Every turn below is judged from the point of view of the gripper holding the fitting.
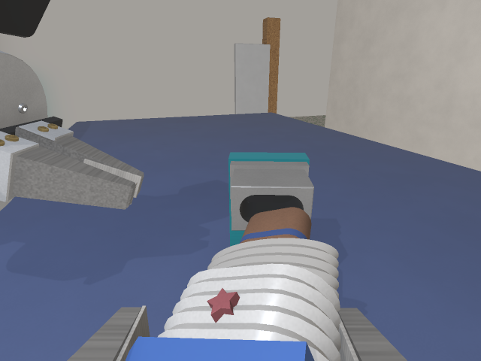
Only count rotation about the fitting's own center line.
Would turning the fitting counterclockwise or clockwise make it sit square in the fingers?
Clockwise

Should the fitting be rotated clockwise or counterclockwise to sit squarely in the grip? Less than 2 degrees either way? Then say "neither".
Clockwise
